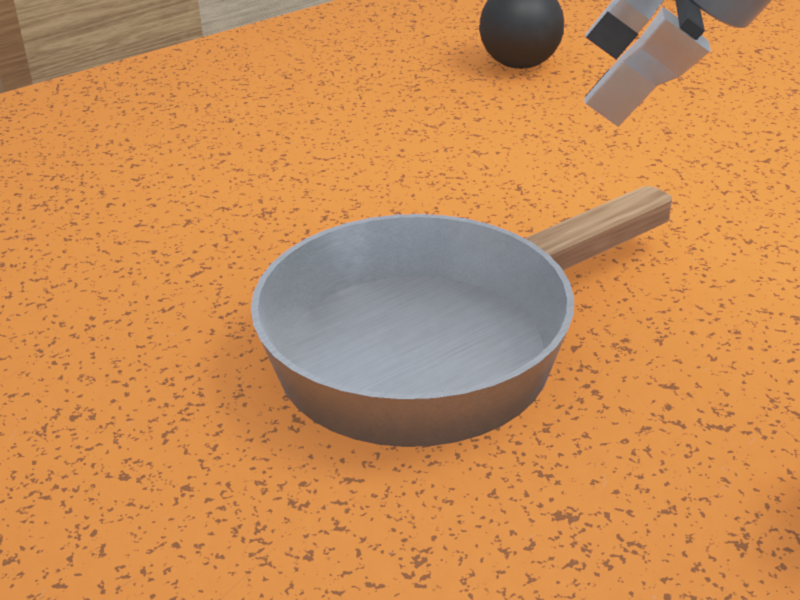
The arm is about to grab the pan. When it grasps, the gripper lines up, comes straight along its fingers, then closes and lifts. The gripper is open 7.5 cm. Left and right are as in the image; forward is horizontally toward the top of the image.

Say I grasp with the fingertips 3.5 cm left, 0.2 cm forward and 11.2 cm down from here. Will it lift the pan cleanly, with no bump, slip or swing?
No.
